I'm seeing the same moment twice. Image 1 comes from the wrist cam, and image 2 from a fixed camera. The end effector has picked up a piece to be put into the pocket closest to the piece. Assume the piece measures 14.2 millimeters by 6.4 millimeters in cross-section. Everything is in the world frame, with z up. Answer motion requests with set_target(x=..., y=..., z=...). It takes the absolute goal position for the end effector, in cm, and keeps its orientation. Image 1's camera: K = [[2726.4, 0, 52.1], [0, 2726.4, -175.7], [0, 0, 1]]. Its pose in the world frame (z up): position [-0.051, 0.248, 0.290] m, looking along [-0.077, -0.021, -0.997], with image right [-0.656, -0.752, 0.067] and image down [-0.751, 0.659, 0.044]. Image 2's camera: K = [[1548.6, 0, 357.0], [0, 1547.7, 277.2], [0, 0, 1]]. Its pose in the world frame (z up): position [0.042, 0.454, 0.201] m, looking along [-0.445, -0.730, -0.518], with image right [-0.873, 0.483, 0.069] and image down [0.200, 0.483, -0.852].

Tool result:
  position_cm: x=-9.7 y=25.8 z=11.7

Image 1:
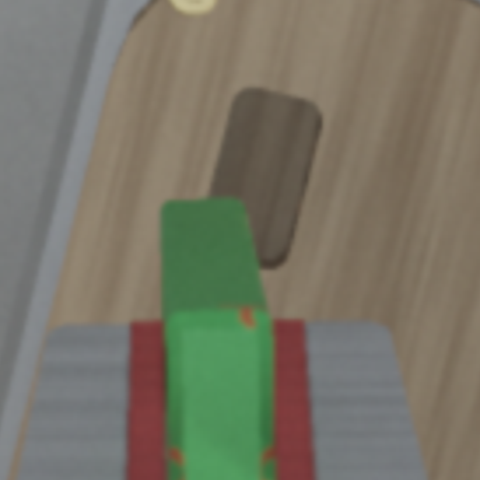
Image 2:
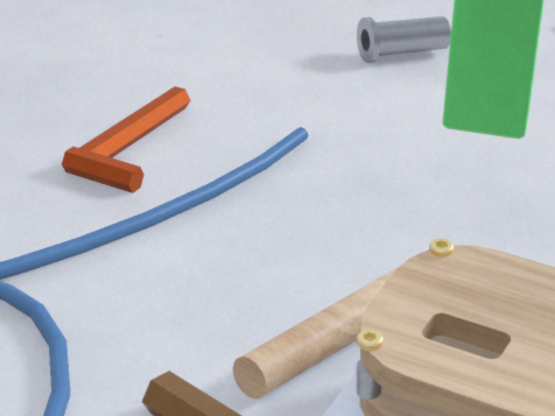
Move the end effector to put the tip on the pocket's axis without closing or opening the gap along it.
set_target(x=-10.0, y=25.3, z=11.8)
